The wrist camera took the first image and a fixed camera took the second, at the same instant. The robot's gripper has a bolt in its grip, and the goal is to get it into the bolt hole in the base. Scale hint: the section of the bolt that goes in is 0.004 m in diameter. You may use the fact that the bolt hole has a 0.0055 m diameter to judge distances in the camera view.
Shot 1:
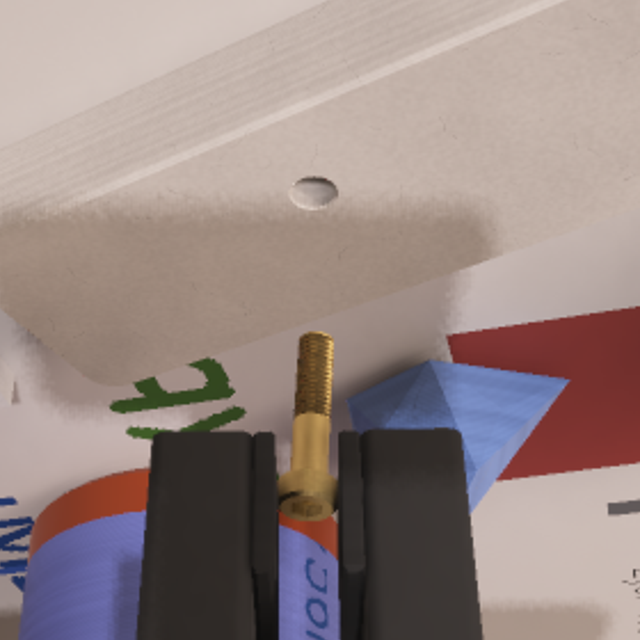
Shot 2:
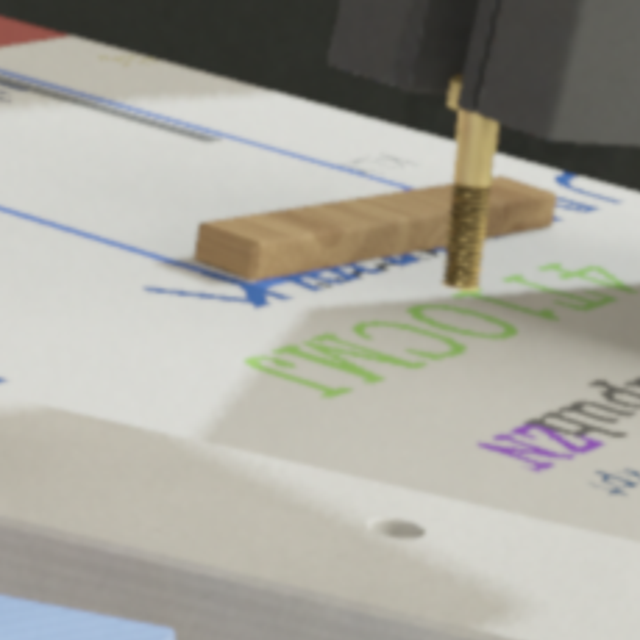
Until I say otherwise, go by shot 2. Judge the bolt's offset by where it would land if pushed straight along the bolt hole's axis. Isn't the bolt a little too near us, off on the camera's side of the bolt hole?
No

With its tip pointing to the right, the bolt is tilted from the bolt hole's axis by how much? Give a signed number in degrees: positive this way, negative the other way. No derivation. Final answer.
3

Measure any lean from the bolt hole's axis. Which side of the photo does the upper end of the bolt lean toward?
The left.
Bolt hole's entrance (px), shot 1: x=313, y=193
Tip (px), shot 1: x=316, y=340
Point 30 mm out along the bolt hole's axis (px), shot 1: x=317, y=398
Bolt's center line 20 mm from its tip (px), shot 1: x=307, y=501
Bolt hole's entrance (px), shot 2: x=396, y=528
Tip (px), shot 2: x=460, y=286
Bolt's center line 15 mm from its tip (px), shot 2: x=476, y=138
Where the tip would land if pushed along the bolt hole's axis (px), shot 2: x=421, y=523
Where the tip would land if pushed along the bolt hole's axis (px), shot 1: x=313, y=172

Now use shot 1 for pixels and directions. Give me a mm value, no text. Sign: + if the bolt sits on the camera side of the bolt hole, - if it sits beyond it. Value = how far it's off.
3.8
